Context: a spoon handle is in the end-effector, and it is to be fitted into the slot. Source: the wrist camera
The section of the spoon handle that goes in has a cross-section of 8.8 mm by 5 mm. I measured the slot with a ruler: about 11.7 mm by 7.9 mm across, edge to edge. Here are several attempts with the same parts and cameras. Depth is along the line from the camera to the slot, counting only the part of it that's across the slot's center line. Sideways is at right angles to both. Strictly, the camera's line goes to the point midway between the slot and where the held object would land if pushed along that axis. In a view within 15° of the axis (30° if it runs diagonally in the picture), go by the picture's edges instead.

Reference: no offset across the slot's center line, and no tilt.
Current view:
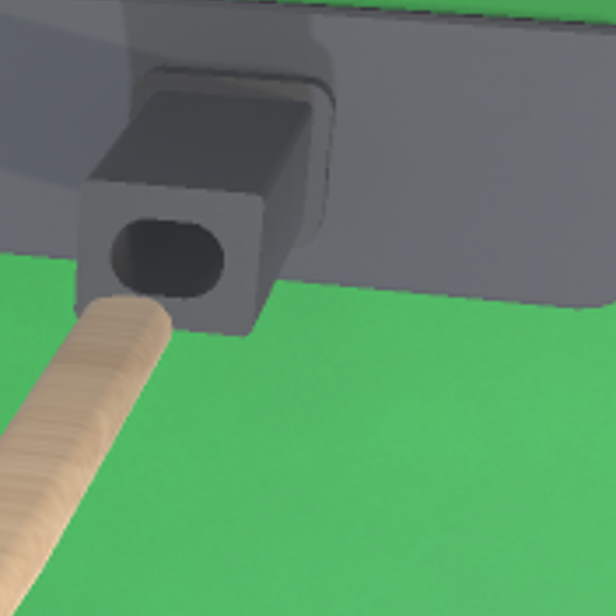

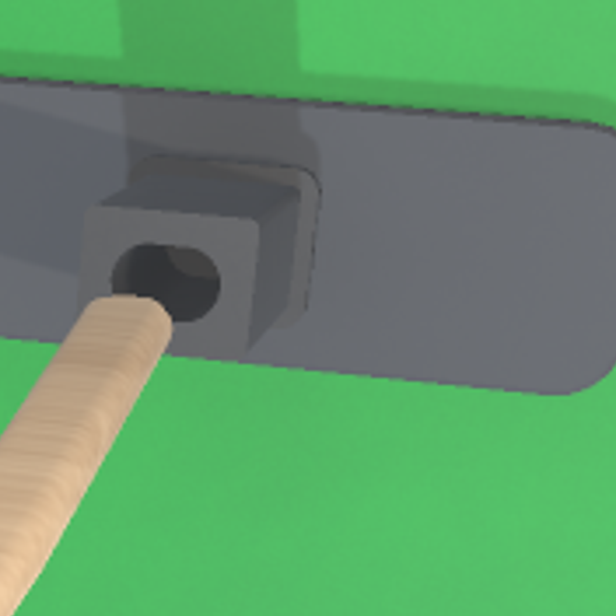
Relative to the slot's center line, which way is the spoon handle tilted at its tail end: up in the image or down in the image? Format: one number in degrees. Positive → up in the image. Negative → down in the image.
-11
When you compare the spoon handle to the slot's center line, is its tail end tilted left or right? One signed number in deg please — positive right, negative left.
-1
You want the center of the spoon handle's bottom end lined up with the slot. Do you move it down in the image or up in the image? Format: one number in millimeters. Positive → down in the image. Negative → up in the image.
0.8
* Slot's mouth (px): [165, 283]

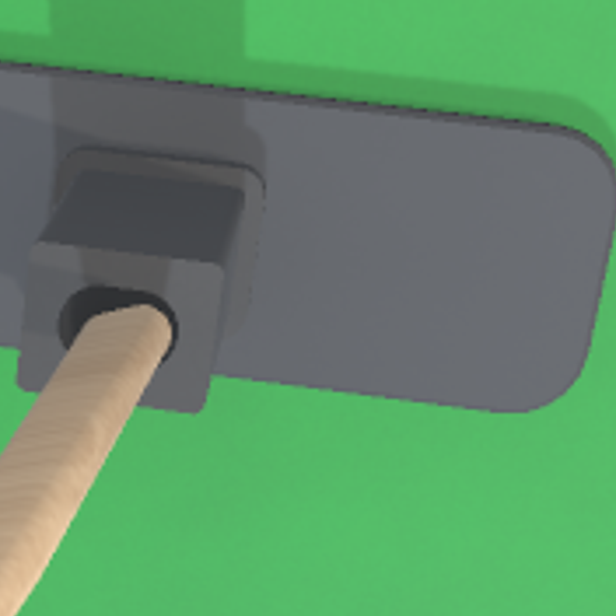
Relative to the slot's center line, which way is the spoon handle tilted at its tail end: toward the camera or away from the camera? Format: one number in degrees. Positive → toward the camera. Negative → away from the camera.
-7
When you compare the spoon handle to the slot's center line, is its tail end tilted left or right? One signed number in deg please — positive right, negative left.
-4
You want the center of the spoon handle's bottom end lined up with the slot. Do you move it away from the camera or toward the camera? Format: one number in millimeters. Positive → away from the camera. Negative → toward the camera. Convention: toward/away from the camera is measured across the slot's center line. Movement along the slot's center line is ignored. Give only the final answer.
1.3
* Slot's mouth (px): [117, 328]

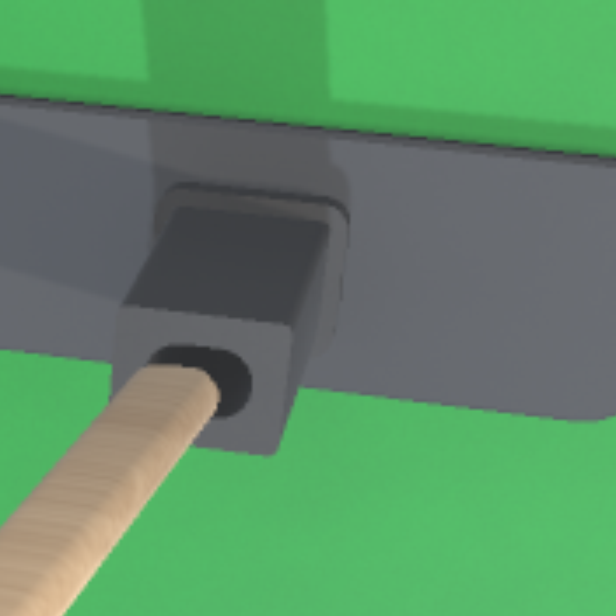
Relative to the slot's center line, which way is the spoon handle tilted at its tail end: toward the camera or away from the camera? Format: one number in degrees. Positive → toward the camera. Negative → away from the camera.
2
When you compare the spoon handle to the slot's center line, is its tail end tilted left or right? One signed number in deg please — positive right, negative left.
-5
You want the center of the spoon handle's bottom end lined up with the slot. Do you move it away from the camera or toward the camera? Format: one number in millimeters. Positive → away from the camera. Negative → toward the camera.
8.8
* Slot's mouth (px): [197, 381]

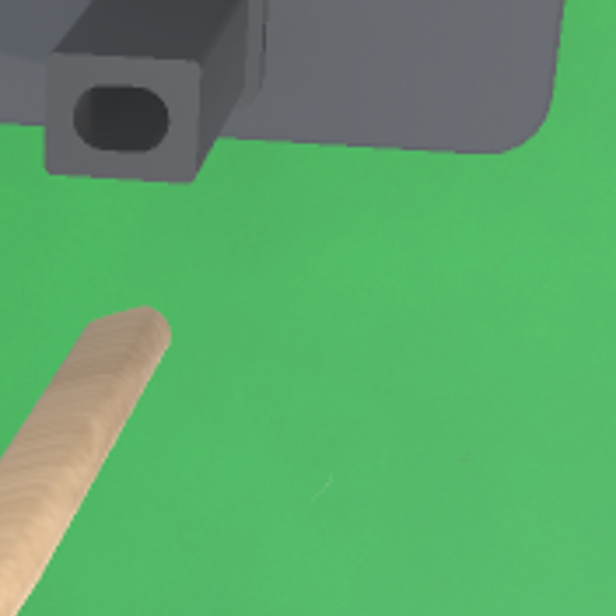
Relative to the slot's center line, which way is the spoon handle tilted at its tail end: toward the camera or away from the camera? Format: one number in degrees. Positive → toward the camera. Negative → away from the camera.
2
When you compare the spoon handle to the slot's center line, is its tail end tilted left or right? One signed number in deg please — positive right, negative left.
-1
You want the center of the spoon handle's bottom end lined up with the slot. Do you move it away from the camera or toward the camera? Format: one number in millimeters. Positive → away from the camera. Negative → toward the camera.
8.1
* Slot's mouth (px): [120, 119]
